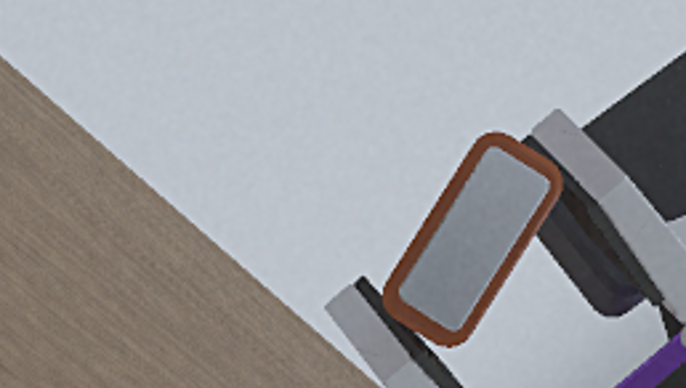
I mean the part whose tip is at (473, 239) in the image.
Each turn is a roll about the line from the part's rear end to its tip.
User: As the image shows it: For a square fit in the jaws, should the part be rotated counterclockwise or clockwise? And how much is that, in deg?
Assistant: clockwise, 17 degrees
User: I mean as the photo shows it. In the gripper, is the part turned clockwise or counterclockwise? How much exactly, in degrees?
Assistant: counterclockwise, 17 degrees
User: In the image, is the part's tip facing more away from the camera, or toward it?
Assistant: toward
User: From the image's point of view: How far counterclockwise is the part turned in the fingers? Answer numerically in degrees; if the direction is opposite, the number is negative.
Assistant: 17
